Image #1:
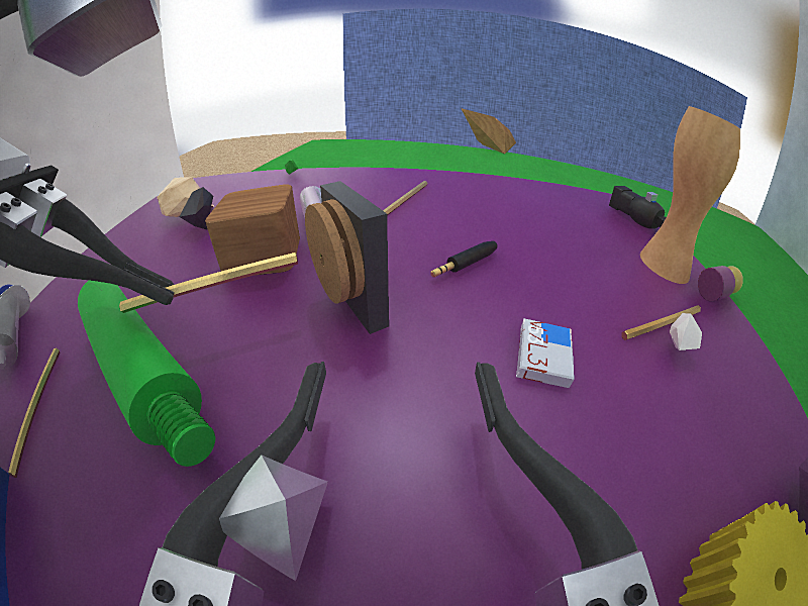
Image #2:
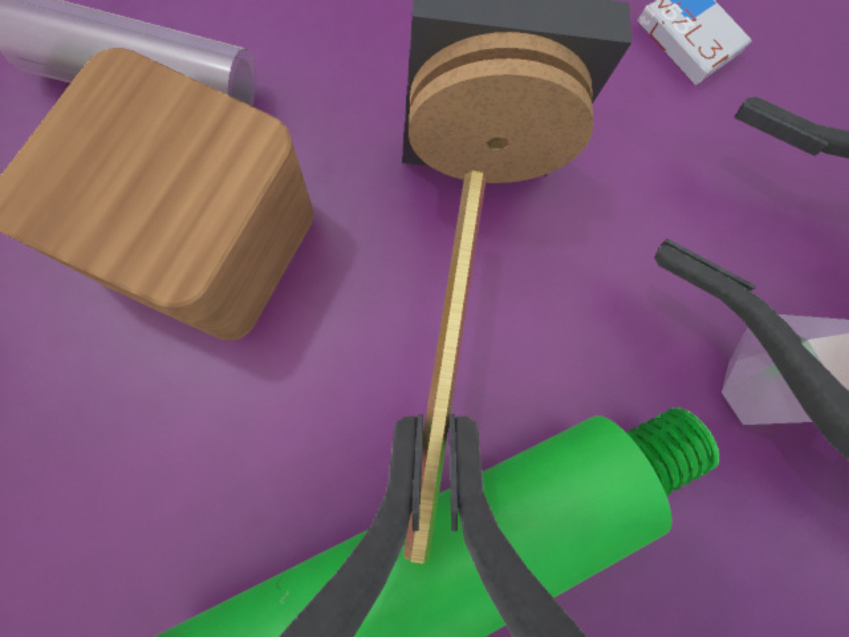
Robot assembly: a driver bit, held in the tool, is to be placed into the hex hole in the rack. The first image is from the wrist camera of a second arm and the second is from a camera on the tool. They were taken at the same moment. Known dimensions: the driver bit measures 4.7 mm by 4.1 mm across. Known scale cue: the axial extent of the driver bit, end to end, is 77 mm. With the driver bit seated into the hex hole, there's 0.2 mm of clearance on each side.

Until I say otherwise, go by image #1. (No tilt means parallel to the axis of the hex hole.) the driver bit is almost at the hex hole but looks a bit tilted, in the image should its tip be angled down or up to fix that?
its tip should be angled up.
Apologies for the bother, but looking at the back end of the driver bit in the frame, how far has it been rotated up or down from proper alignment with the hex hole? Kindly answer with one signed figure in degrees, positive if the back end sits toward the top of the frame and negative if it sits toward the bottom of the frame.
+3.9°
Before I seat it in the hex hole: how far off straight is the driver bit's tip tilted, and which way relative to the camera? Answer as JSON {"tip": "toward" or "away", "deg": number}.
{"tip": "toward", "deg": 6.0}
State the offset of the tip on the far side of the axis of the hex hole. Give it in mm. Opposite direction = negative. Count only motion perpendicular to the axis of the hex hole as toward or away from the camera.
4
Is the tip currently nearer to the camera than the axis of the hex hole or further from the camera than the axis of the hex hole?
Further
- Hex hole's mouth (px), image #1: (322, 259)
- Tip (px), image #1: (296, 258)
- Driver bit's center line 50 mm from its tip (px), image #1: (177, 290)
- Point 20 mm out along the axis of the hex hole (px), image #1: (272, 275)
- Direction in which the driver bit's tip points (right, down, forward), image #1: [0.91, -0.25, 0.33]
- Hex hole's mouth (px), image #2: (498, 143)
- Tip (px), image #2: (475, 175)
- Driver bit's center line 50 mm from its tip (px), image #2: (439, 407)
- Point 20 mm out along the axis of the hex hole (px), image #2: (497, 228)
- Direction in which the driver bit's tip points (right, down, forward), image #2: [0.15, -0.96, 0.23]
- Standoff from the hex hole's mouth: 9 mm
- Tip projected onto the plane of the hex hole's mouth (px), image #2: (476, 139)
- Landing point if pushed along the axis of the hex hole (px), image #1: (317, 251)
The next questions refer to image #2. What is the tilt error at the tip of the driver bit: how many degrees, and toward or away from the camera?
1.6° away from the camera
